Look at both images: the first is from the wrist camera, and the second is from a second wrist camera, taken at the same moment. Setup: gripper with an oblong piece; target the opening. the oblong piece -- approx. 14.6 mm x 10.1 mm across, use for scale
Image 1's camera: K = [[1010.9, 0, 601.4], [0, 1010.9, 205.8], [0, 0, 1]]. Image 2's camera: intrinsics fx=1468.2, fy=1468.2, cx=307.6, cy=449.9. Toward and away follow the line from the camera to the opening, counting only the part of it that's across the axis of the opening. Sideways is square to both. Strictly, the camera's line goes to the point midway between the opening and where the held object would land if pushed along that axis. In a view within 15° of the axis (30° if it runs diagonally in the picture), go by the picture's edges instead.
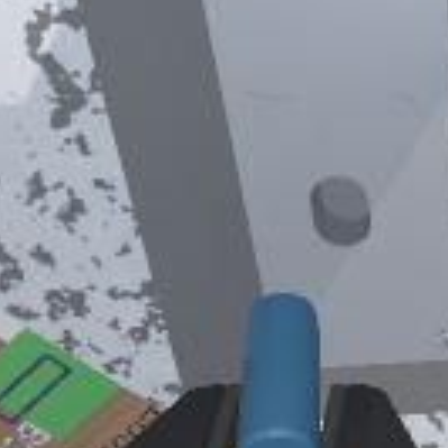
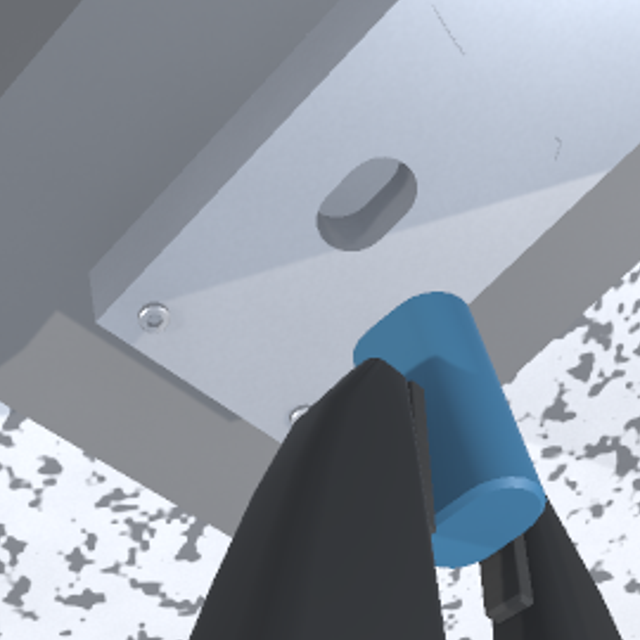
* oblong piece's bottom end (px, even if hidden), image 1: (284, 325)
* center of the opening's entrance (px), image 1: (341, 212)
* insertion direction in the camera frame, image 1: [-0.09, -0.50, 0.86]
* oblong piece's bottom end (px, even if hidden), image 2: (410, 333)
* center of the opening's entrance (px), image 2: (366, 205)
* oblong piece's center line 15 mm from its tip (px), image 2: (445, 430)
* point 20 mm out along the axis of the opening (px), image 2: (402, 284)
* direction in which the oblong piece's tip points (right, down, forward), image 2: [-0.20, -0.73, 0.65]
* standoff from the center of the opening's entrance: 35 mm
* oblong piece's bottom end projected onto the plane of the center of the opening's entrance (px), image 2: (346, 187)
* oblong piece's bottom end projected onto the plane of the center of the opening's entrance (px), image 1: (318, 212)
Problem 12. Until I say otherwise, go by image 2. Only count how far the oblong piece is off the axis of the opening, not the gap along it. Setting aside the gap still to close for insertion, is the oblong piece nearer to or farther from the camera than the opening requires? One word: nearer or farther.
nearer
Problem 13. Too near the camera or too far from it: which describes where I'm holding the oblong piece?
Too near the camera.
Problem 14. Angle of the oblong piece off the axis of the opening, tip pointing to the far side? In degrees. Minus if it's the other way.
-9
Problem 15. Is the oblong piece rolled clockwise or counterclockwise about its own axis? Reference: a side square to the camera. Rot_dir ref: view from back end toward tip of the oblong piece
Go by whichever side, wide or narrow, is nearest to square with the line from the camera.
counterclockwise
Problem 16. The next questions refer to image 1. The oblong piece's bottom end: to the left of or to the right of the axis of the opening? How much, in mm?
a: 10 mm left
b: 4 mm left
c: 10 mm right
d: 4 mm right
b
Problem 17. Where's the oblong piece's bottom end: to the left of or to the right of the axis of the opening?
left
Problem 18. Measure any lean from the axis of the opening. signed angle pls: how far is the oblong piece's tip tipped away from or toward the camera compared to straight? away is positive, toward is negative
-3°
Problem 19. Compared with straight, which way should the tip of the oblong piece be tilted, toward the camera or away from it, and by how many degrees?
Away from the camera, 3°
